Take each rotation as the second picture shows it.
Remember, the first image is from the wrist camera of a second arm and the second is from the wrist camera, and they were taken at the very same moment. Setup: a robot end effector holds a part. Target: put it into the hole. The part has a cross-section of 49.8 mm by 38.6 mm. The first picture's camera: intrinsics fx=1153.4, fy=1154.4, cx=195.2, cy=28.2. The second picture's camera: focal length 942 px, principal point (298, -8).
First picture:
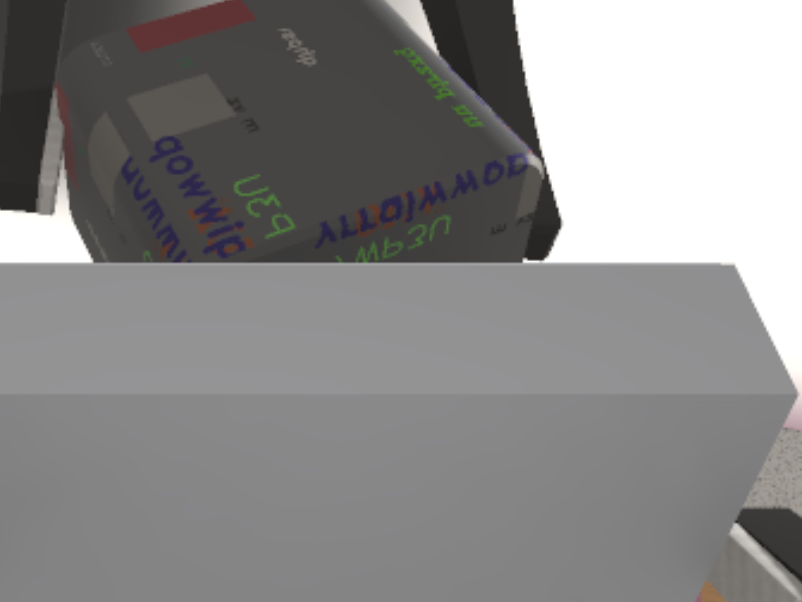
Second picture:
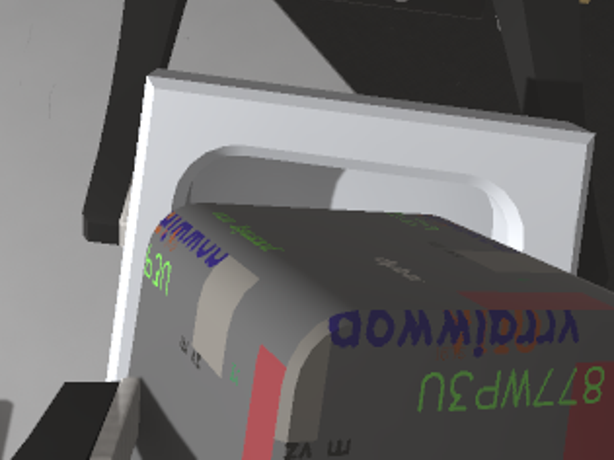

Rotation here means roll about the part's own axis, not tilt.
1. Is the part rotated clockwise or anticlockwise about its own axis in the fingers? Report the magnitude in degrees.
Clockwise, 9.3°
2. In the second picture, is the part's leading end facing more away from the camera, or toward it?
Away
